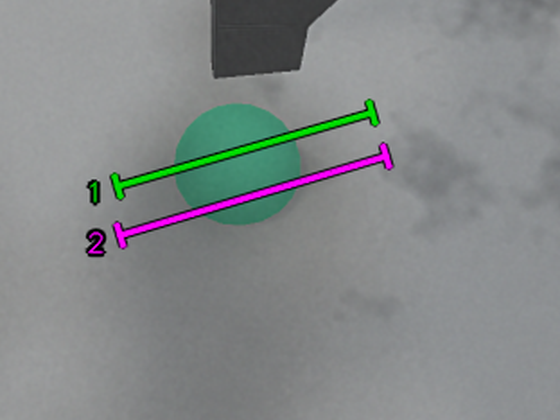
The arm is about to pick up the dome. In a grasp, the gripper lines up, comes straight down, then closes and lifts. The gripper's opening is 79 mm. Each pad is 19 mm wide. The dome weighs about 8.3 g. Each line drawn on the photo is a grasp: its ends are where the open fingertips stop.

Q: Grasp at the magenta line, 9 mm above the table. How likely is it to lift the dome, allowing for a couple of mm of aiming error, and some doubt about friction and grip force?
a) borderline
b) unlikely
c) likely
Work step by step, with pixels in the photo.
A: Open fingertips: [120, 235] and [386, 156]
Way in: clear.
The fingers overlap it by 9 mm from their tips.
They meet a corner or a slope.
That's too steep for friction to hold.
Answer: b
